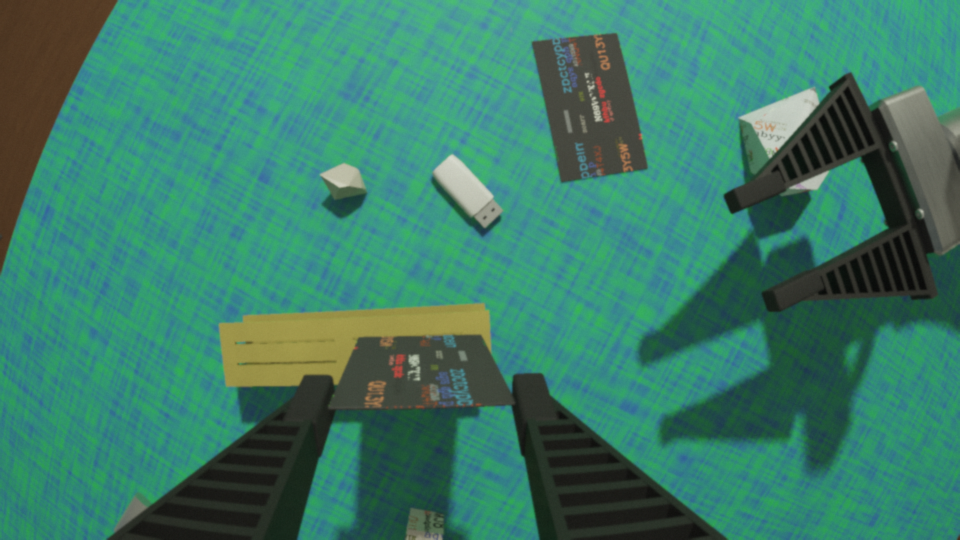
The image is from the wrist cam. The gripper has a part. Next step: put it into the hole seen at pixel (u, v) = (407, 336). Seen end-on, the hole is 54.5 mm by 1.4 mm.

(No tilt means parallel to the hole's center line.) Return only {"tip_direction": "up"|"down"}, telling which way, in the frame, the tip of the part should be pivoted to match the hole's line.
{"tip_direction": "down"}

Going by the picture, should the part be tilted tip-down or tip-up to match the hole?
tip-down

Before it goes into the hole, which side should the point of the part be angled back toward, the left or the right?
It should be angled back toward the right.

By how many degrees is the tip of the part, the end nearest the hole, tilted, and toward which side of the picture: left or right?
3° to the left

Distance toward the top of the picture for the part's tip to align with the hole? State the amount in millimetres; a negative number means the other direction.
-5

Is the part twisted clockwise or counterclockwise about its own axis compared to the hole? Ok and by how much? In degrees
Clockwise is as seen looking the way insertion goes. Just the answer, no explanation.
3° clockwise

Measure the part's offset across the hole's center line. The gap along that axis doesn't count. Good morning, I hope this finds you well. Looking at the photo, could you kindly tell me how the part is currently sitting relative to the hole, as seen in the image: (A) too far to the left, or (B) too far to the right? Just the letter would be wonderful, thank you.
B

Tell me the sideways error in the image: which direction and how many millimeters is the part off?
Right, 8 mm
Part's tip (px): x=419, y=336
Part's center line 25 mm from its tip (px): x=420, y=351
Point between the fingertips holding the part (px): x=422, y=392
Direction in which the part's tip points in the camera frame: [-0.12, -0.11, 0.99]
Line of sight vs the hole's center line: 10°

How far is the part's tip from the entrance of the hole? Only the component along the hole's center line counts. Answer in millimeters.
Can't tell exactly when looking along the axis: about 21 to 48 mm. A look from the side would help.
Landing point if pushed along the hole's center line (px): x=423, y=327
